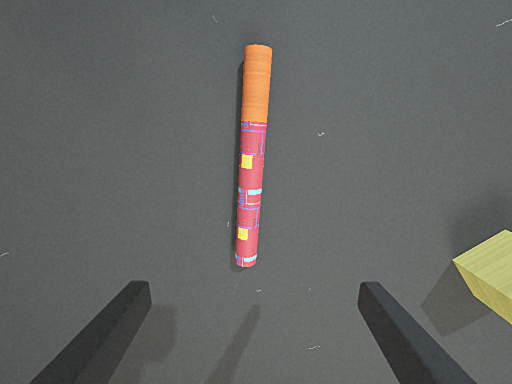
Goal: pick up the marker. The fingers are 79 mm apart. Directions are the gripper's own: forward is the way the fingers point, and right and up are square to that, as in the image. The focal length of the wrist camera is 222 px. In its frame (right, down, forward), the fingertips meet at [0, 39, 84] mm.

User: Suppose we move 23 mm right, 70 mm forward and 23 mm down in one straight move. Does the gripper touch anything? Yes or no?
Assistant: No

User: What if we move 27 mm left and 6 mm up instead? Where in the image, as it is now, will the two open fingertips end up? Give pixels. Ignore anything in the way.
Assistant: [75, 278] and [288, 279]

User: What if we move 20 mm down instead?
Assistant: [156, 334] and [352, 335]

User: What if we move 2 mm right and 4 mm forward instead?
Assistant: [159, 286] and [359, 287]

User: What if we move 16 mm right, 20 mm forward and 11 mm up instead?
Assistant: [202, 241] and [377, 242]
